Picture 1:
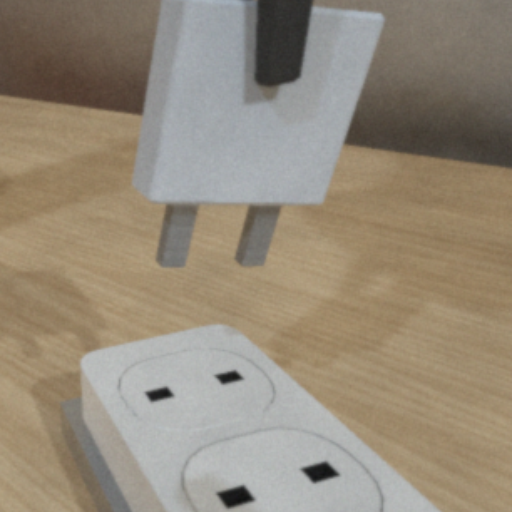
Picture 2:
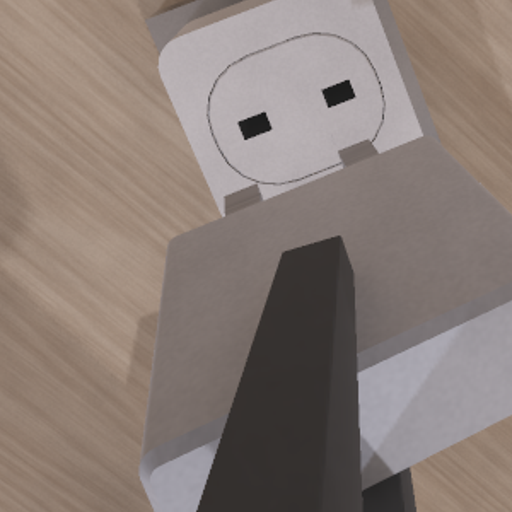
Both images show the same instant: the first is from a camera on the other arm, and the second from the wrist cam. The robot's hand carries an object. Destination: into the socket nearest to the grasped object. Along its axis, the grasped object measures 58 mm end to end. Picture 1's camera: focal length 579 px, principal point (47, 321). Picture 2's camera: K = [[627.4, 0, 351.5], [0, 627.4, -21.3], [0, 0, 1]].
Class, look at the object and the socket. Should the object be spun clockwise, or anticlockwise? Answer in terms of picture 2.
anticlockwise
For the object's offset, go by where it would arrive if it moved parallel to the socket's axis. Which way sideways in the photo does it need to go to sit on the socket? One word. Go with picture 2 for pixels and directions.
left
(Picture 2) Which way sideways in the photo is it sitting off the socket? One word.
right
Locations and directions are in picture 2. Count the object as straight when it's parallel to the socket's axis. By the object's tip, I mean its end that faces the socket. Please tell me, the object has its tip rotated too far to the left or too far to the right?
Too far to the left.
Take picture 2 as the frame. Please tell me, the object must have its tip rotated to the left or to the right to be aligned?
To the right.
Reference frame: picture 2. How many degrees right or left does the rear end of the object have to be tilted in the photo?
9° left.
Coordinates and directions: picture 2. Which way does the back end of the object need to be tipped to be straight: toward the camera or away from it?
The back end needs to be tipped away from the camera.
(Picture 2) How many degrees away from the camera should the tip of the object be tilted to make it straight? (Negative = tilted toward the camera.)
-2°
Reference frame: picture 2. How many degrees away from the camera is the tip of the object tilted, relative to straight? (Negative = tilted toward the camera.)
2°
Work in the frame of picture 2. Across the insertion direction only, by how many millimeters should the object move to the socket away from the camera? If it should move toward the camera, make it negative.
+0.7 mm
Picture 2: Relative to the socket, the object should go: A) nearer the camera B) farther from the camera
B
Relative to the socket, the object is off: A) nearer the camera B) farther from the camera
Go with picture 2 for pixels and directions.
A
